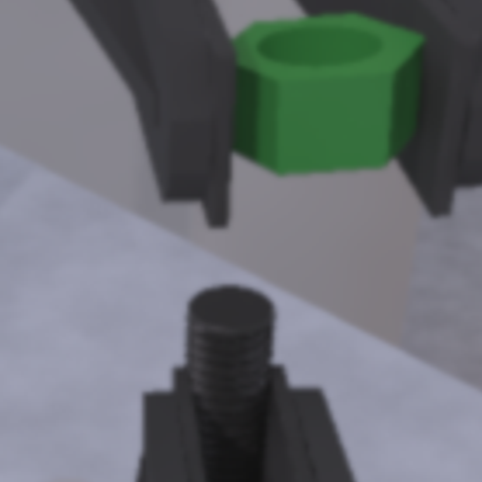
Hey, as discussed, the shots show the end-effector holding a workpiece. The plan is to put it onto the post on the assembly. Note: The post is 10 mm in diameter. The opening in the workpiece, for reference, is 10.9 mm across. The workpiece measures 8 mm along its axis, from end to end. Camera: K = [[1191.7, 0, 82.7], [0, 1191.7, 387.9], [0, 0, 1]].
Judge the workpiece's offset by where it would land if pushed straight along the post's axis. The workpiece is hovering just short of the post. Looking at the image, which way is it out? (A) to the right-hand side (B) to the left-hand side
A

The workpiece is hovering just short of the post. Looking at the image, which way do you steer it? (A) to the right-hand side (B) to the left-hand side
B

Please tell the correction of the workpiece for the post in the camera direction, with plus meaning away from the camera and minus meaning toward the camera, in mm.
+8 mm

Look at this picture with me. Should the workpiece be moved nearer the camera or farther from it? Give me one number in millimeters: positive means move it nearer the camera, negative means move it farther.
-8 mm

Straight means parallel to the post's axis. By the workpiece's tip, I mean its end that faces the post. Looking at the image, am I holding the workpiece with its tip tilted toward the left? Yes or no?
No
